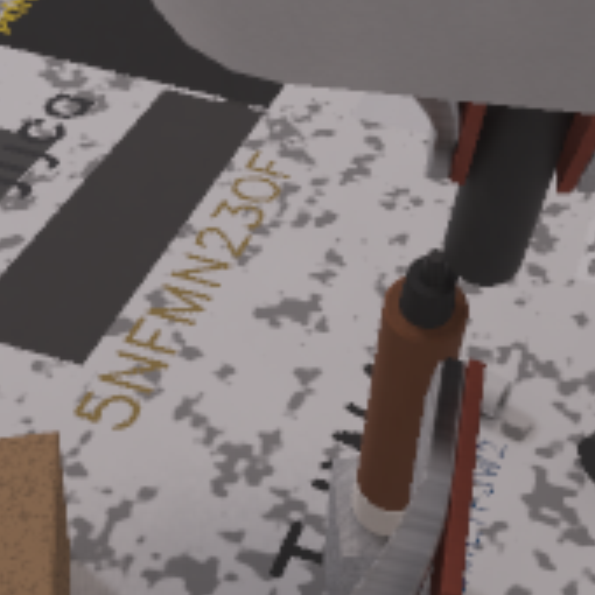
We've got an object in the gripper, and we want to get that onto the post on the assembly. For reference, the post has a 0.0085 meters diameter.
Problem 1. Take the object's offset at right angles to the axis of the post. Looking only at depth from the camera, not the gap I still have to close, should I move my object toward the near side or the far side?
Toward the near side.

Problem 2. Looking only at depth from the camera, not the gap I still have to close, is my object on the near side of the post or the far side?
It's on the far side.

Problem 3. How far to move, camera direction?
2 mm toward the camera.

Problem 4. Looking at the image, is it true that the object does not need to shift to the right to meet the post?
Yes

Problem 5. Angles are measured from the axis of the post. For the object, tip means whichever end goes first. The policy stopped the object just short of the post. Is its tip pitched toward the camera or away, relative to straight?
Its tip is pitched away from the camera.

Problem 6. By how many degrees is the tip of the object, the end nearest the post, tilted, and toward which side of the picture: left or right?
2.3° to the left

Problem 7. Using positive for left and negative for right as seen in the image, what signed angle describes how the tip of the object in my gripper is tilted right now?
2.3°
